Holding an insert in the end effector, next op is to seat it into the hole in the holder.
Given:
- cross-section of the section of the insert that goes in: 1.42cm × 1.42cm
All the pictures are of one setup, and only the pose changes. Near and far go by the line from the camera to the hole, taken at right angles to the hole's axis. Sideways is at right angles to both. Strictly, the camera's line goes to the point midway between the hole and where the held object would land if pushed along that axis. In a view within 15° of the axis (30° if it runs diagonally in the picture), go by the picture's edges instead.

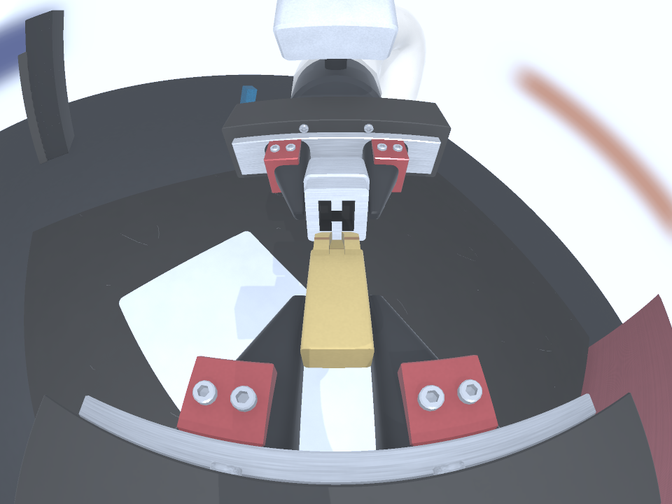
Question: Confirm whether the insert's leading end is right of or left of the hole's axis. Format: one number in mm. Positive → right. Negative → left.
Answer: 0.0
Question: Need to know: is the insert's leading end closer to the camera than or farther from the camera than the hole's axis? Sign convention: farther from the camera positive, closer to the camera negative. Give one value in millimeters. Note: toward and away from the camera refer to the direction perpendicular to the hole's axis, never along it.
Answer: 0.0
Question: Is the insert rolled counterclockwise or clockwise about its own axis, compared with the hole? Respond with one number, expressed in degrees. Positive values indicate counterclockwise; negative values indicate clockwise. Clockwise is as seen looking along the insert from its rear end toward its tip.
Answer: 0.0
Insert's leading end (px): (336, 243)
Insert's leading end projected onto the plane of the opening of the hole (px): (336, 216)

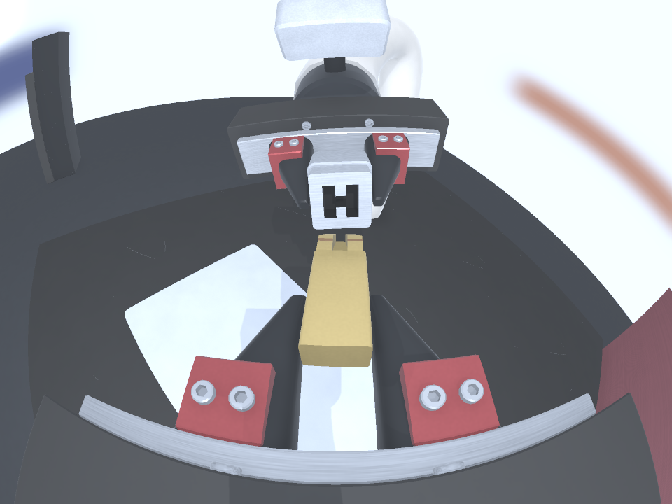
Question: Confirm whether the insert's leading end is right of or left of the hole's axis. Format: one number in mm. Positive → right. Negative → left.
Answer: -0.6
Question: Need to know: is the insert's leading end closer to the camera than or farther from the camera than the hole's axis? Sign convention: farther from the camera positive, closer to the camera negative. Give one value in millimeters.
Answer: 7.7
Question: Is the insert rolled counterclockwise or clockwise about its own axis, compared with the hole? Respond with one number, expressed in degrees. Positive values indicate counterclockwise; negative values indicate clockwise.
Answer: -2.4
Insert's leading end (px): (340, 245)
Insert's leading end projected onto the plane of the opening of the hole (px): (340, 218)

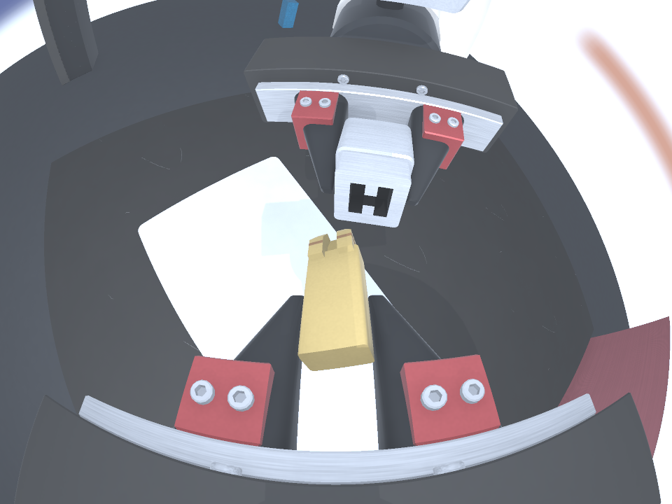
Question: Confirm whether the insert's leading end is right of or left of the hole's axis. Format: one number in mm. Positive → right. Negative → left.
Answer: -9.2
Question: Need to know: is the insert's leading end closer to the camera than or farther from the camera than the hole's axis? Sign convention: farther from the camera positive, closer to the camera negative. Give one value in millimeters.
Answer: 10.0
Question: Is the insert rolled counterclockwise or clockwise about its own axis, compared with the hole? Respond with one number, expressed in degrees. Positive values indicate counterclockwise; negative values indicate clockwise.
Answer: 20.0
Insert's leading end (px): (336, 243)
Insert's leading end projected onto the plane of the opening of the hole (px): (342, 215)

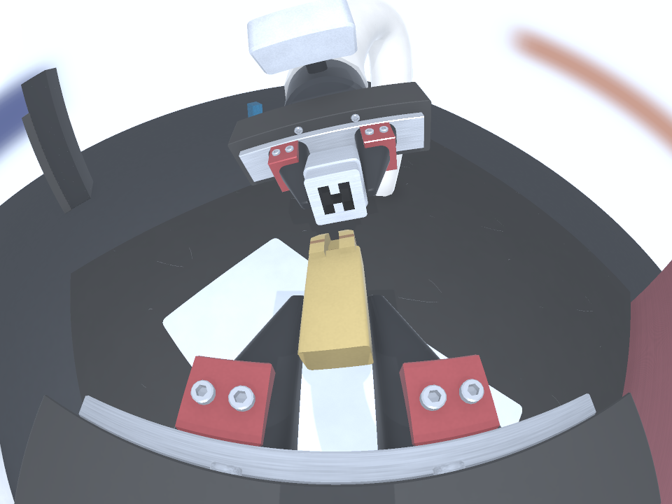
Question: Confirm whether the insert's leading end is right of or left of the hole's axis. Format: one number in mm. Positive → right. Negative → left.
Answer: 0.0
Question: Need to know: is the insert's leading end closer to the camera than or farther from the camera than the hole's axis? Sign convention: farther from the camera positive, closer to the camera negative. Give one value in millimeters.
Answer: -0.2
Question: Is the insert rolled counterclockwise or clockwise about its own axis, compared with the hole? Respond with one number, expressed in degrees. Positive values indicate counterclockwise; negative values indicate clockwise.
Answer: 0.0
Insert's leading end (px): (336, 243)
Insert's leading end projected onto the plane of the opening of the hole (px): (336, 198)

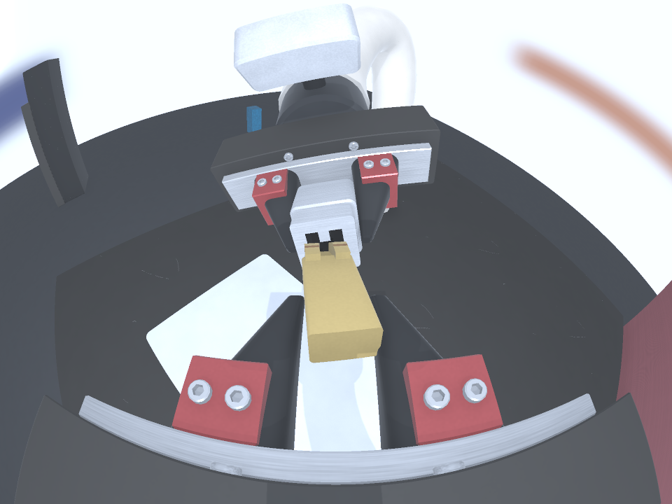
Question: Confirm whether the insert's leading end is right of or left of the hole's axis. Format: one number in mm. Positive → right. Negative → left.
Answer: -0.7
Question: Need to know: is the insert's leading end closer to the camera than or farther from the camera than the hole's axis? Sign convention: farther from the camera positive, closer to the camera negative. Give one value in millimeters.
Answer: -3.4
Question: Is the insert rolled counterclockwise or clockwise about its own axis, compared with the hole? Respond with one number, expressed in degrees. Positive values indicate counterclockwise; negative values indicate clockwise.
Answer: -10.6
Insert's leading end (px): (324, 255)
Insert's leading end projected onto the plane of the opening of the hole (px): (325, 239)

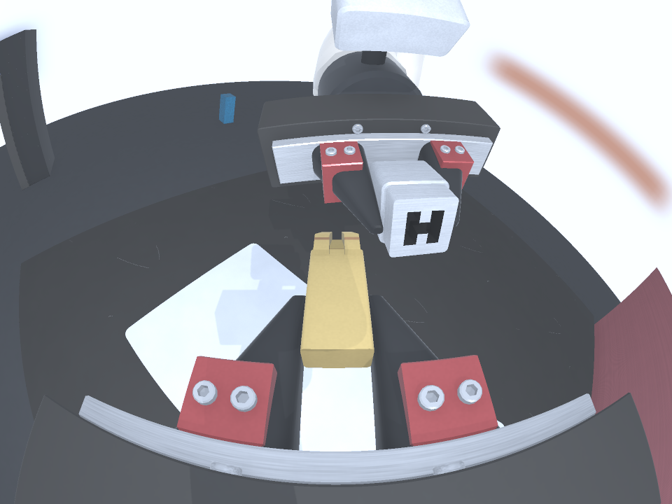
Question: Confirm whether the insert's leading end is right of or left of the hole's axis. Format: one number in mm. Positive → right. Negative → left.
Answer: -31.4
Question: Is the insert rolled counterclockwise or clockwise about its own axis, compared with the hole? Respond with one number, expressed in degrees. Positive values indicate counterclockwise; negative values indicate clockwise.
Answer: -2.4
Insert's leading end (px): (336, 243)
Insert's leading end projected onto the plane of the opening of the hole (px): (336, 241)

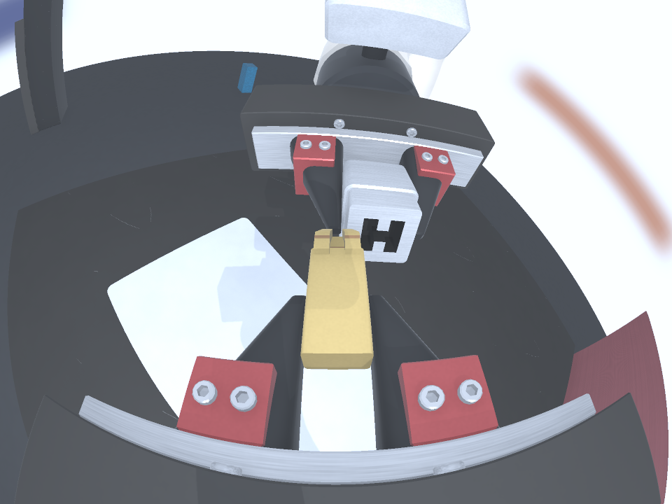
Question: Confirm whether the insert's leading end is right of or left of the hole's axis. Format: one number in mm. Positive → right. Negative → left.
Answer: -15.6
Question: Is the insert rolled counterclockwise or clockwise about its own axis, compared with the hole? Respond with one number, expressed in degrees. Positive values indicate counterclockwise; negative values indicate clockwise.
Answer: 4.6
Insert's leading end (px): (337, 240)
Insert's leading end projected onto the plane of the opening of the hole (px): (337, 236)

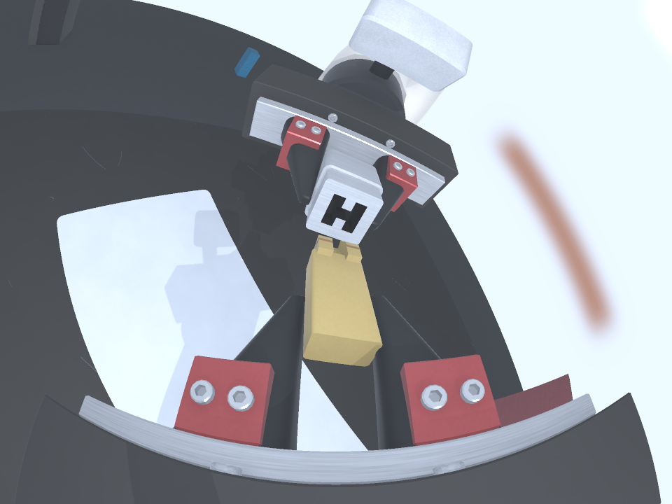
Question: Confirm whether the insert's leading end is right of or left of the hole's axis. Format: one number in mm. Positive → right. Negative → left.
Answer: -4.6
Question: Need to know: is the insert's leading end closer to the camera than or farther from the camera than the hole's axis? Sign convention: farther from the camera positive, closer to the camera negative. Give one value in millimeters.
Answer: 3.7
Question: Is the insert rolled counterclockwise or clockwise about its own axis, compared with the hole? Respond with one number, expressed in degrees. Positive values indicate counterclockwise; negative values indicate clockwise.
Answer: 5.3
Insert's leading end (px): (331, 251)
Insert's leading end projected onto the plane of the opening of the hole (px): (332, 222)
